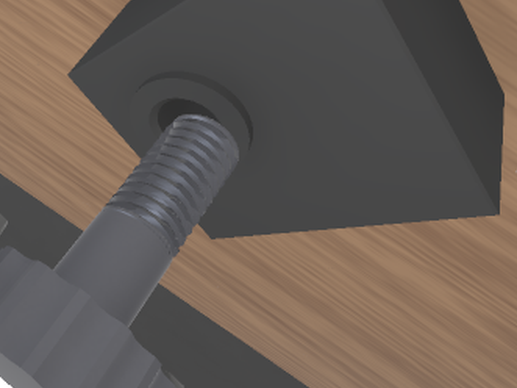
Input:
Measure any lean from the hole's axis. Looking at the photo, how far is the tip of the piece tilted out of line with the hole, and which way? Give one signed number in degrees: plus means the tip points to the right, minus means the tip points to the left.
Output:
6°
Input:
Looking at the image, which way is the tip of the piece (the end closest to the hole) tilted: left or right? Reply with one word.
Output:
right
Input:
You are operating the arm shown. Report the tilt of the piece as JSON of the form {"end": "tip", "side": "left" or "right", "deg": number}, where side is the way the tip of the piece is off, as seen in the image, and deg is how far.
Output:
{"end": "tip", "side": "right", "deg": 6}
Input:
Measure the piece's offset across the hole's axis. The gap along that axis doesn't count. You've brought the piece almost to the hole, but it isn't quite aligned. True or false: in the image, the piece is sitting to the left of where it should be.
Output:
False
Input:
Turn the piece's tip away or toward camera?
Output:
away
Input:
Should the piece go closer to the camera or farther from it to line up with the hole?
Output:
Farther
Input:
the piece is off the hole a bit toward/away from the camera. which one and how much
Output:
toward, 17.1 mm
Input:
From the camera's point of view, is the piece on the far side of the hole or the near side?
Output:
The near side
